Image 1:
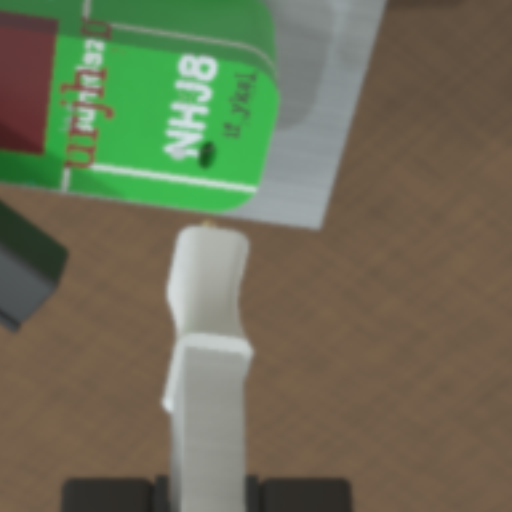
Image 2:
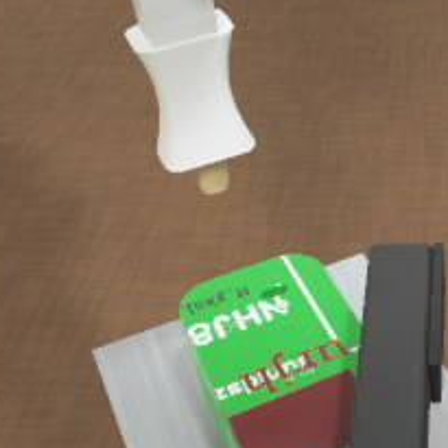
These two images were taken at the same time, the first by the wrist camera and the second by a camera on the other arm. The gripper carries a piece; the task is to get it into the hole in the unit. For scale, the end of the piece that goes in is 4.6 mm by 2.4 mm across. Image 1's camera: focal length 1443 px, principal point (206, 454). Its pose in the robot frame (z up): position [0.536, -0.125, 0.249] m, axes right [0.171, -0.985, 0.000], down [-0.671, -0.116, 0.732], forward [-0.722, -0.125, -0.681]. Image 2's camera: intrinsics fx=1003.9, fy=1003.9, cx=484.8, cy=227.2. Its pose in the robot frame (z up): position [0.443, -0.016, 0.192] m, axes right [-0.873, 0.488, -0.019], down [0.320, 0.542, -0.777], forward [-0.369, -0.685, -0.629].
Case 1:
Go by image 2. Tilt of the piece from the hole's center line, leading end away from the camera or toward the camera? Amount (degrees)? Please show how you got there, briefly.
If it were straight, the piece would be seen about 55° from end-on
It's seen about 55° from end-on
Its rear end leans 55 - 55 = 0°
Answer: 0°

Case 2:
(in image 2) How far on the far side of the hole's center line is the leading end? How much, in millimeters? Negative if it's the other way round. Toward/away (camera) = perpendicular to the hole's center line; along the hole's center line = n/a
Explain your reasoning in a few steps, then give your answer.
Image 2: leading end at (216, 189), hole at (274, 291)
Image 1: leading end at (207, 231), hole at (207, 156)
Let g be the gap along the axis, d the offset away from image 2's camera, and s the offset to the right in image 2
s ≈ -5.5 mm
In image 2 it looks 17.3 mm out along the axis: 0.75 g + 0.66 d + 0.01 s = 17.3
In image 1 it looks 0.0 mm across the axis (right is positive): 0.93 d - 0.36 s = 0.0
Solving: g = 25.0 mm, d = -2.1 mm
Answer: -2.1
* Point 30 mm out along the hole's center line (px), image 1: (207, 291)
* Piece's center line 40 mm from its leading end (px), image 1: (206, 456)
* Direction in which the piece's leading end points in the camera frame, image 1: [0.00, -0.73, 0.68]
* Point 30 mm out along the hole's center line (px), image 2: (244, 147)
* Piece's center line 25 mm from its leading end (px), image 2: (182, 45)
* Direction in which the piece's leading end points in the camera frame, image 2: [0.02, 0.78, 0.63]
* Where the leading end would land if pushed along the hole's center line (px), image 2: (243, 306)
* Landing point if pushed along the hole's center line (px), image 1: (207, 121)
